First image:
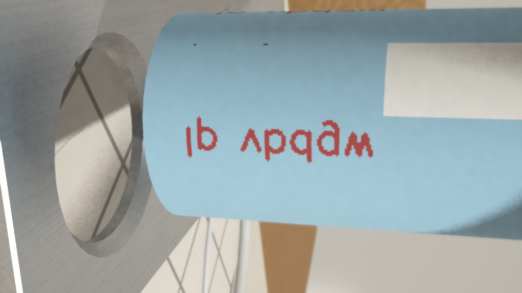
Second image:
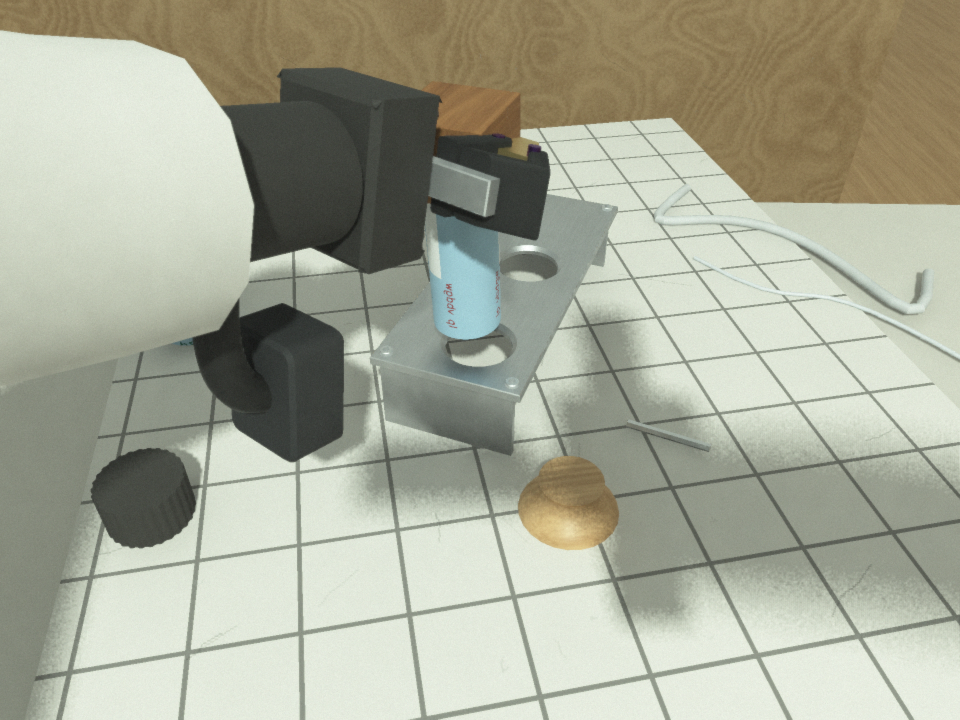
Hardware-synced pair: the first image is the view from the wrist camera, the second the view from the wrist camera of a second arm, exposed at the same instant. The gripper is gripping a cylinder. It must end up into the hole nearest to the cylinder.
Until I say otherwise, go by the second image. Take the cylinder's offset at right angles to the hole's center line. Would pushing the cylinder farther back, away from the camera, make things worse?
Yes
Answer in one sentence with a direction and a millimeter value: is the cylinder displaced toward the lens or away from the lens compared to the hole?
It is displaced 1.8 mm away from the lens.
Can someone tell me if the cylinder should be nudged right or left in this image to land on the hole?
It should be nudged right.
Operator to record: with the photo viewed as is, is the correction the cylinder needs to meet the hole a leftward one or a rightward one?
Rightward
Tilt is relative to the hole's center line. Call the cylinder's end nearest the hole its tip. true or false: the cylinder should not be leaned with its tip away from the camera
true
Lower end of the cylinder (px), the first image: x=187, y=115
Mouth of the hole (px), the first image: x=115, y=145
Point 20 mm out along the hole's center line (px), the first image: x=240, y=151
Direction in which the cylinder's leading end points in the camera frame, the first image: [-0.97, -0.04, 0.25]
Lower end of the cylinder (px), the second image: x=467, y=317
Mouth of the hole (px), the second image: x=478, y=341
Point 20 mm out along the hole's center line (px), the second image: x=478, y=305
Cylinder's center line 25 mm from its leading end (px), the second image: x=464, y=271
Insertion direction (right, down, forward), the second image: [0.00, 0.78, 0.63]
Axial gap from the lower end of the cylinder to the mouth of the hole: 12.1 mm
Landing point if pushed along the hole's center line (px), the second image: x=467, y=339
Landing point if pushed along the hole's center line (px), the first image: x=111, y=112
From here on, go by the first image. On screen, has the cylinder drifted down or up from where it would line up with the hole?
Up
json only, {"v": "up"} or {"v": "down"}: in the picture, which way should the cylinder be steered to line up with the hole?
{"v": "down"}
